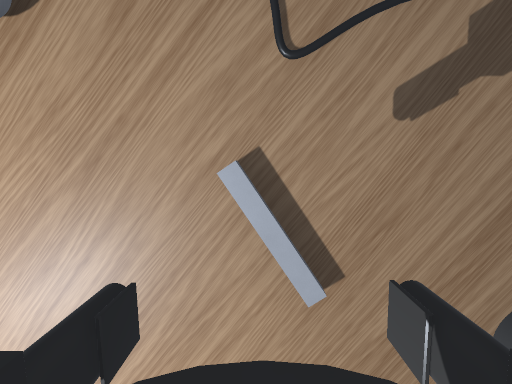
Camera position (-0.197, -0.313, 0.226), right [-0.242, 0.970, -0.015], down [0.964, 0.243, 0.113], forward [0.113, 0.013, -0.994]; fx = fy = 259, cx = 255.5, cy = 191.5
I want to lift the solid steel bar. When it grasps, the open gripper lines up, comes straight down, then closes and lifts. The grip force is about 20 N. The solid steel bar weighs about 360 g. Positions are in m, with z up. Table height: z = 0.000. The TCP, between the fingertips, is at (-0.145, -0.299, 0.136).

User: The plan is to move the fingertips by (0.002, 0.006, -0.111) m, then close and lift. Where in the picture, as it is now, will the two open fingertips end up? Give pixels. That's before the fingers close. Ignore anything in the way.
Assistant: (209, 235) and (324, 234)

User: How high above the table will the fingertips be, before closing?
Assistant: 0.025 m

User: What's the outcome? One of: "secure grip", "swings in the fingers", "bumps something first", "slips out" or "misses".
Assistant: misses

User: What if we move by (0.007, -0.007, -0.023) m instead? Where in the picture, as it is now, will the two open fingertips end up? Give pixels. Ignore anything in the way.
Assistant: (144, 291) and (343, 290)

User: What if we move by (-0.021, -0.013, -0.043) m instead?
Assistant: (159, 222) and (335, 220)

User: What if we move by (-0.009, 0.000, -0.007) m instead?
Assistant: (151, 279) and (386, 276)
